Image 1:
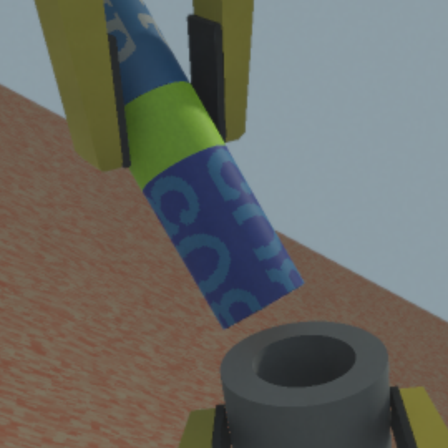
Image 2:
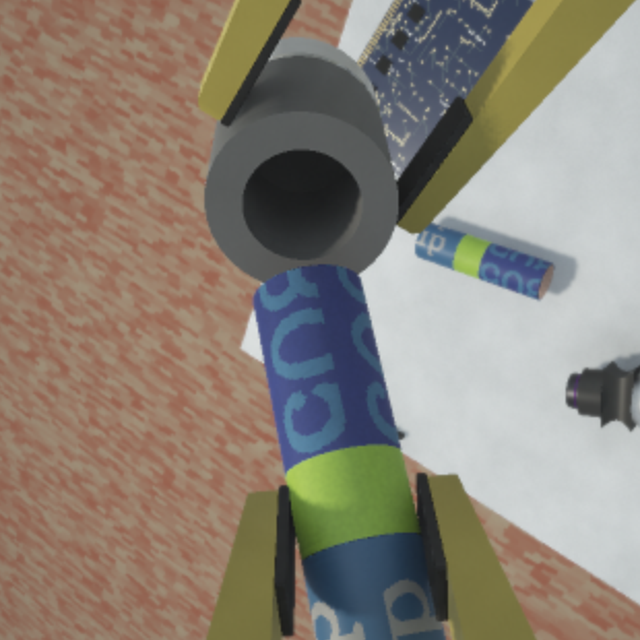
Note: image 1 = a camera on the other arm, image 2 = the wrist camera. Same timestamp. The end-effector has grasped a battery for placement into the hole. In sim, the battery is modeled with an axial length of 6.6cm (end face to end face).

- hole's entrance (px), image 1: [304, 359]
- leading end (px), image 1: [264, 307]
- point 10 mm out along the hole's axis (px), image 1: [299, 311]
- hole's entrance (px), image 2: [302, 207]
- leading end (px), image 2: [307, 291]
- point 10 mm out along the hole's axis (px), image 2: [303, 235]
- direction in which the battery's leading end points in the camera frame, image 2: [-0.22, -0.92, 0.33]
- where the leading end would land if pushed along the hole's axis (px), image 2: [306, 270]
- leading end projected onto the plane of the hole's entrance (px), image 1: [268, 338]

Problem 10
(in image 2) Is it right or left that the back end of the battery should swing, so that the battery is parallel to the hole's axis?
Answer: left

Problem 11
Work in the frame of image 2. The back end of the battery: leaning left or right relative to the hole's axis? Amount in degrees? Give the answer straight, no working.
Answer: right, 9 degrees

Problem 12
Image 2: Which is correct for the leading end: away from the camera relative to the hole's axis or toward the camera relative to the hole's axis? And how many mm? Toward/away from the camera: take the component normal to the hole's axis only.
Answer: away, 11.8 mm

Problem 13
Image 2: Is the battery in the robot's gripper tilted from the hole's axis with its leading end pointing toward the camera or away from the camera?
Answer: toward

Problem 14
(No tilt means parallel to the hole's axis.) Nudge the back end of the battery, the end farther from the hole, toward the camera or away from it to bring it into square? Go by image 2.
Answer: Toward the camera

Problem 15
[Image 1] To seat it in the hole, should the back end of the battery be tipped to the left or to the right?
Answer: right

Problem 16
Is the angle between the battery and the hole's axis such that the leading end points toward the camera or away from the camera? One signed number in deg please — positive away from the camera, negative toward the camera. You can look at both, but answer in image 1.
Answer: -23

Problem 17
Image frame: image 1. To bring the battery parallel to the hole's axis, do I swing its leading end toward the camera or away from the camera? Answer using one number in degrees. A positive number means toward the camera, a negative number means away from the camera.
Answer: -23
